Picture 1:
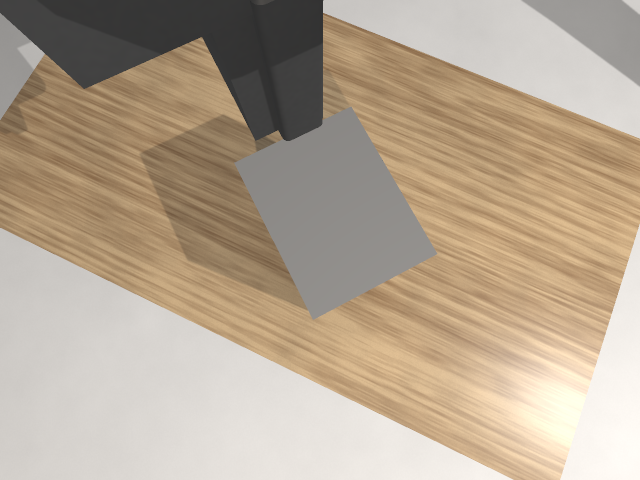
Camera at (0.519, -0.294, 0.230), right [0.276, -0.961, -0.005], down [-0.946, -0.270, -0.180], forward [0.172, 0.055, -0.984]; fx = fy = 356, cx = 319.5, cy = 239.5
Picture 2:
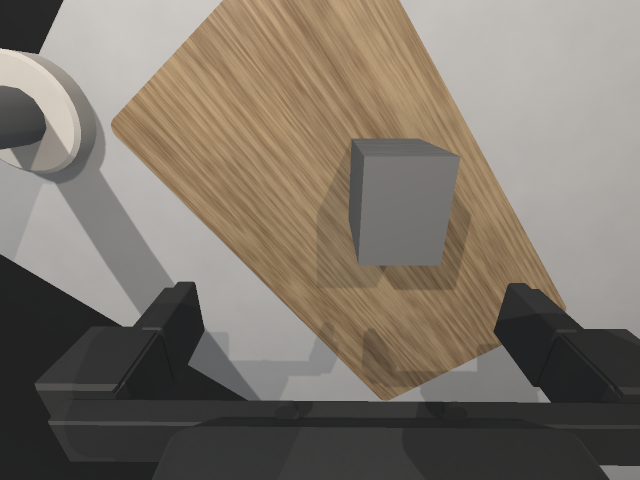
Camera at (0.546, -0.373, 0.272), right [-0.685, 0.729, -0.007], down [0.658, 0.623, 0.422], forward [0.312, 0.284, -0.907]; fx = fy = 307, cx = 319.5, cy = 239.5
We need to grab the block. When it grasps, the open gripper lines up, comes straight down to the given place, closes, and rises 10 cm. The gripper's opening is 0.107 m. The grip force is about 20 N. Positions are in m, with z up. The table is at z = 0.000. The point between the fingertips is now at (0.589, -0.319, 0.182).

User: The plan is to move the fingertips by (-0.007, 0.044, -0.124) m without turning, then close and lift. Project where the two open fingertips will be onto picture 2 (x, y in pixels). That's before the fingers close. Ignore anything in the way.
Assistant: (313, 233) and (455, 233)

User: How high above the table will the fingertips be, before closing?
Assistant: 0.059 m

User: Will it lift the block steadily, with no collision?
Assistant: Yes
